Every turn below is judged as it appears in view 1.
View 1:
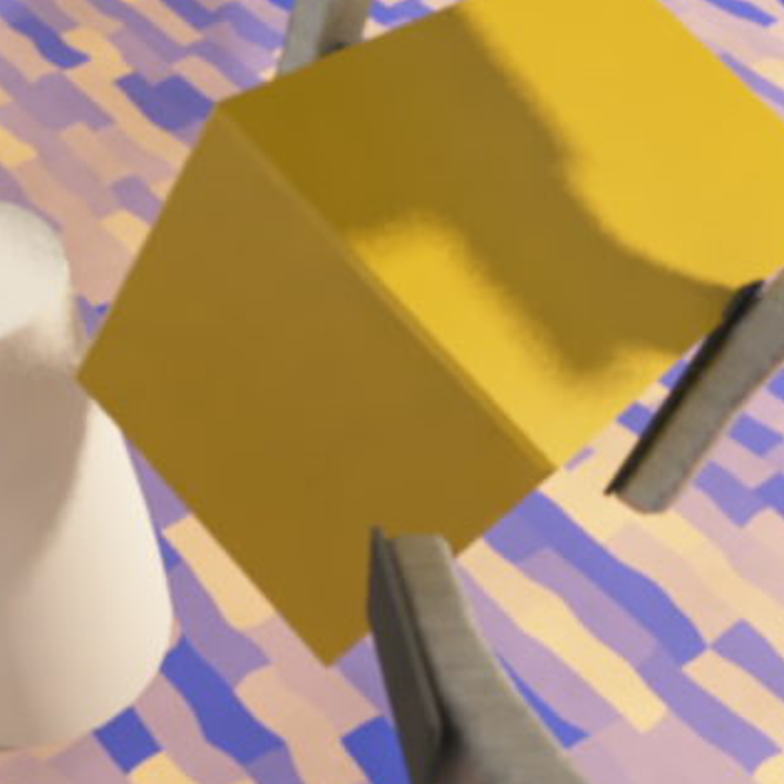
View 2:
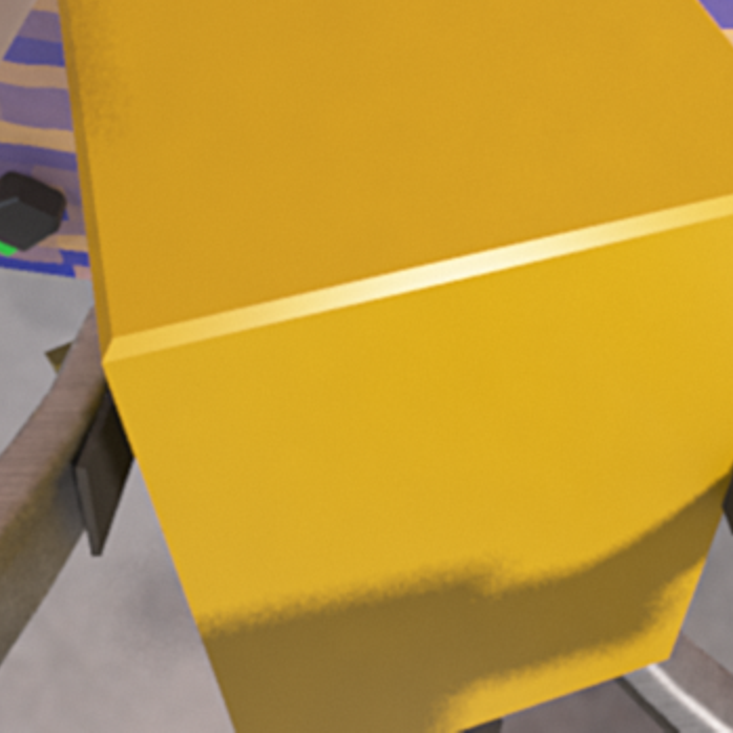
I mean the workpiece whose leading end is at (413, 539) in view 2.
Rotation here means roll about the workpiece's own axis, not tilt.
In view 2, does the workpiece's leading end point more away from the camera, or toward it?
away
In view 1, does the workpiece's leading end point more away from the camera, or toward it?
toward
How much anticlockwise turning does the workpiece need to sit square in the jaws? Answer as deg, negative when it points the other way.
16
